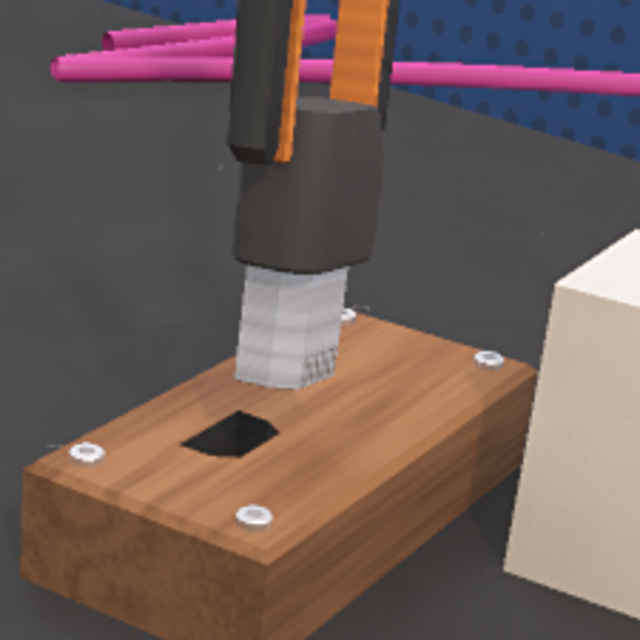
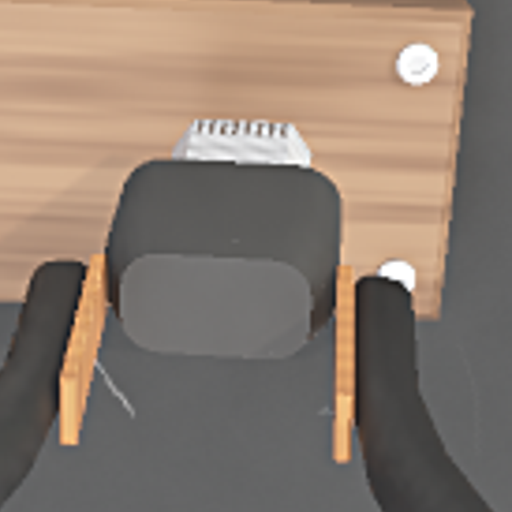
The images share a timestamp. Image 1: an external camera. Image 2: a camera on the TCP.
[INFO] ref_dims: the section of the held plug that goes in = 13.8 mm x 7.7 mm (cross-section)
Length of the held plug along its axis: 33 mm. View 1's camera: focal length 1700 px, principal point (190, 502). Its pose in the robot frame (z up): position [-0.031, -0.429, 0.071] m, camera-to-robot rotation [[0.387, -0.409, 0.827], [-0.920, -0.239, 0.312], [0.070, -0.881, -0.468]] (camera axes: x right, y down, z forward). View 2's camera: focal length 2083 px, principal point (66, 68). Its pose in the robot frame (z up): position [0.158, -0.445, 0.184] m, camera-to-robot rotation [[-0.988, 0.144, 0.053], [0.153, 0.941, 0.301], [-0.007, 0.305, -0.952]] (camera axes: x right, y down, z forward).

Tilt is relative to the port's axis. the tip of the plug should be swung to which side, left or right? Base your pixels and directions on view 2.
left
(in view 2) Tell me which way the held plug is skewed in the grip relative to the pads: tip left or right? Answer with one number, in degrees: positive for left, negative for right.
-1.4
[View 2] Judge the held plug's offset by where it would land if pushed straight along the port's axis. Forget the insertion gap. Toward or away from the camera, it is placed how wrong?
Too much toward the camera
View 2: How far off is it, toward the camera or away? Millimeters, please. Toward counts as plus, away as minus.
+6.6 mm
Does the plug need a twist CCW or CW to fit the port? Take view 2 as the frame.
It needs a 2.8° twist CW.
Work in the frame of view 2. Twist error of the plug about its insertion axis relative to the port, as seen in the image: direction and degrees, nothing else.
counterclockwise 2.8°
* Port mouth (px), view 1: (234, 436)
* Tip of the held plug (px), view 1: (288, 377)
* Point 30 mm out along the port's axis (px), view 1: (255, 211)
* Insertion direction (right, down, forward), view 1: [-0.07, 0.88, 0.47]
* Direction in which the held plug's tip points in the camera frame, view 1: [-0.10, 0.94, 0.33]
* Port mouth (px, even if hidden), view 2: (233, 182)
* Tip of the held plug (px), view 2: (242, 155)
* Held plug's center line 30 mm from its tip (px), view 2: (217, 290)
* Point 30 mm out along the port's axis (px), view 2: (255, 297)
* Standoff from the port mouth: 10.3 mm
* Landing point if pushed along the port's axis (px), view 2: (235, 122)
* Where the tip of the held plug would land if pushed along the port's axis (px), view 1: (280, 451)
